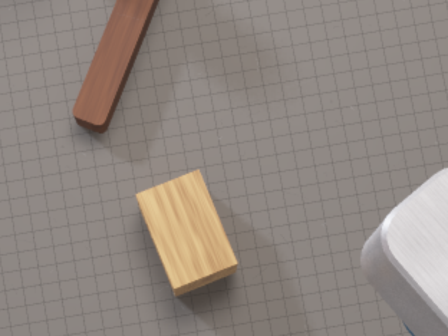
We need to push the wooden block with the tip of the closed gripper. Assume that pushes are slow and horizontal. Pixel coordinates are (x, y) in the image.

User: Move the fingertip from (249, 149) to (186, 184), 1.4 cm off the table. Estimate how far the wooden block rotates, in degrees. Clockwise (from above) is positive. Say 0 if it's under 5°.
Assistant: -15

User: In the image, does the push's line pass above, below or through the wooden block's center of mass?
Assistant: Above it

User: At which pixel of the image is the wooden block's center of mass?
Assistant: (186, 234)

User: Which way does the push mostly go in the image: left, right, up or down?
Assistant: left
